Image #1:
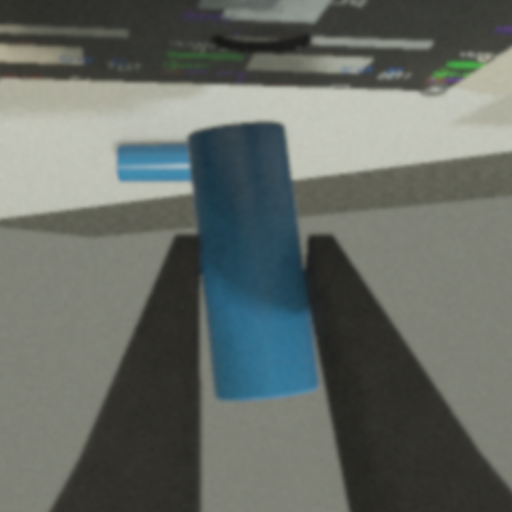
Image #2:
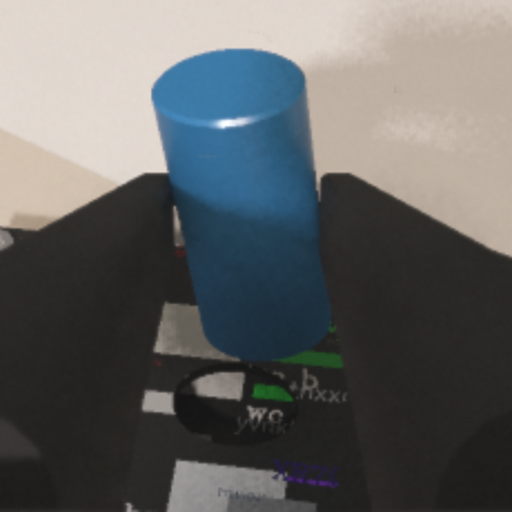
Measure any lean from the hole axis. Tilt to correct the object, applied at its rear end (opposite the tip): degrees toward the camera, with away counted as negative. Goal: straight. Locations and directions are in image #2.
2.3°
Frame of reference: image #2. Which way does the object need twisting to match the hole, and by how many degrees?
Clockwise, 7.5°
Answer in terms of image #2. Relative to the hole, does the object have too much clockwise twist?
No.
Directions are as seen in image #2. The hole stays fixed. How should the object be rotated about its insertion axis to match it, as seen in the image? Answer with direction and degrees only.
clockwise 7.5 degrees
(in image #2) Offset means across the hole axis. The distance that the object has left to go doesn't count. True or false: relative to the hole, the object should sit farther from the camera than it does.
False
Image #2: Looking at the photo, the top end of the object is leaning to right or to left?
left
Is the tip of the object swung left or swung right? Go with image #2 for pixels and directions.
It's swung right.
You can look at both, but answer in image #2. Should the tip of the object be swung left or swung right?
It should be swung left.
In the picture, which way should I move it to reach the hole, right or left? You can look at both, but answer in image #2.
left
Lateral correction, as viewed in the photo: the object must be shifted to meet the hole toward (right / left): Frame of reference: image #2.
Left
